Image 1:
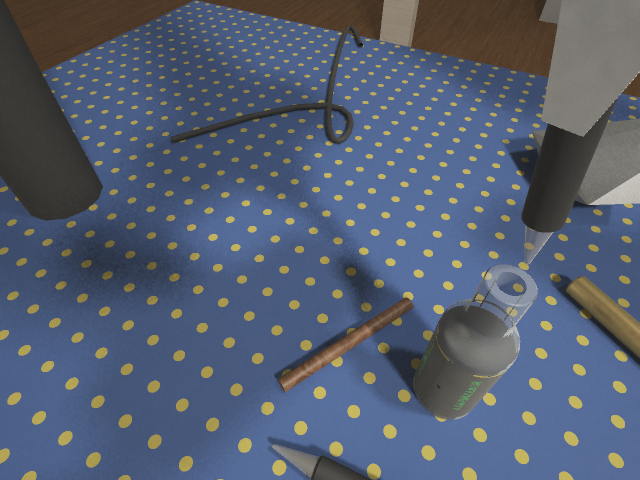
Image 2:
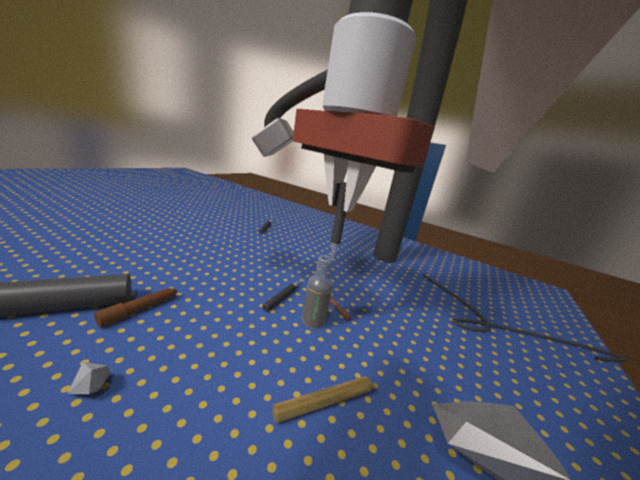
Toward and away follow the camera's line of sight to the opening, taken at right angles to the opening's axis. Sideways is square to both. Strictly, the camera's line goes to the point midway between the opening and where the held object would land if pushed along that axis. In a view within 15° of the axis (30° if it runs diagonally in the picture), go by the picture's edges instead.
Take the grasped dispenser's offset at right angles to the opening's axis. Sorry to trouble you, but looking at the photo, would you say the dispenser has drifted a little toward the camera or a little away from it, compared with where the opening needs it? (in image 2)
toward
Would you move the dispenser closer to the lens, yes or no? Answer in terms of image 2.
No
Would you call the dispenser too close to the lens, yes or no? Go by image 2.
Yes
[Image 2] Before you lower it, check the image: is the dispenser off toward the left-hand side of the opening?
No
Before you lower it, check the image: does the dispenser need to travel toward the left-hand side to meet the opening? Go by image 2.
Yes
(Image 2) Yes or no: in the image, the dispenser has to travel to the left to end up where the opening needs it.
Yes
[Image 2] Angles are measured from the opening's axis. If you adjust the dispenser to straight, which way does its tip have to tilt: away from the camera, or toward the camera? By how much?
Away from the camera, 10 degrees
